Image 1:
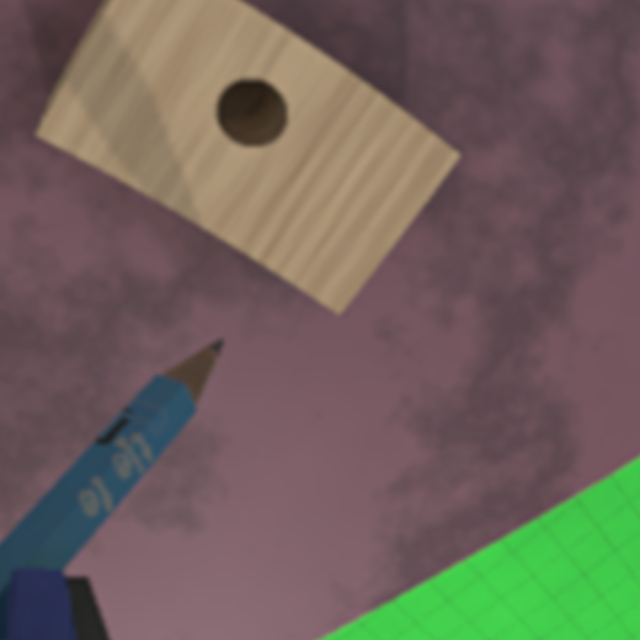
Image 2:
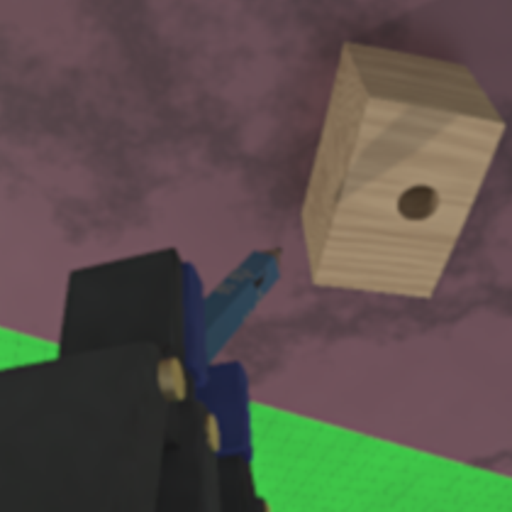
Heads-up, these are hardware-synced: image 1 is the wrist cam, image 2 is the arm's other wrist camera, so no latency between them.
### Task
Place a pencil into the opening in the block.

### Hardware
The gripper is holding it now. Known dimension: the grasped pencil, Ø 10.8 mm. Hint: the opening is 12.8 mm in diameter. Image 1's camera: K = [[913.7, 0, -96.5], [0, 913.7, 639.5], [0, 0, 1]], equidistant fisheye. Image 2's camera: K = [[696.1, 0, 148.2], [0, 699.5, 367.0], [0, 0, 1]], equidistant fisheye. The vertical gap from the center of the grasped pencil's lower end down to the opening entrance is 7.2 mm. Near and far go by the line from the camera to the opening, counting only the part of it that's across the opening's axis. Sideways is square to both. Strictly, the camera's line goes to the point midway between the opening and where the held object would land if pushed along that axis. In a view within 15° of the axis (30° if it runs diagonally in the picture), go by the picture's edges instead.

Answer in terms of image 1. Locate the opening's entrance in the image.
[252, 113]
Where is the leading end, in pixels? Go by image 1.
[222, 340]
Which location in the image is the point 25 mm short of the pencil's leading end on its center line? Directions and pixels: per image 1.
[158, 413]
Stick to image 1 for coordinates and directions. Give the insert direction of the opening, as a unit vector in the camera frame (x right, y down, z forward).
[0.20, -0.69, 0.69]
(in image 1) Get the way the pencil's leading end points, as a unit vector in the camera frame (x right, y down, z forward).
[0.63, -0.68, 0.38]
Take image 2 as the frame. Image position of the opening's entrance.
[418, 203]
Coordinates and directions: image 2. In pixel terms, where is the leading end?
[279, 249]
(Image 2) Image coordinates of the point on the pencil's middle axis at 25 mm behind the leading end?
[256, 275]
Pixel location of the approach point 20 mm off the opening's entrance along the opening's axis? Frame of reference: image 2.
[435, 249]
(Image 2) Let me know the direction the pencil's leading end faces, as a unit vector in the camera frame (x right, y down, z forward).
[0.40, -0.40, 0.82]
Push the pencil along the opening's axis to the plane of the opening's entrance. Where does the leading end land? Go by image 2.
[277, 232]
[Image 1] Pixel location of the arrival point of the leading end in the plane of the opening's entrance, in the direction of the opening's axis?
[218, 324]
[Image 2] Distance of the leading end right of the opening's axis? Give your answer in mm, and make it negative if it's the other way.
-42
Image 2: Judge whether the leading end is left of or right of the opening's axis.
Left
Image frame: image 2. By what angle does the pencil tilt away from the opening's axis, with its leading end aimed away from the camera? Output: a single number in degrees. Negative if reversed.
29
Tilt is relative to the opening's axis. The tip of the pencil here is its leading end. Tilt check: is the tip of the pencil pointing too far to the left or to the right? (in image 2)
right
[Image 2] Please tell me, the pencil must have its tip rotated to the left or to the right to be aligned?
To the left.
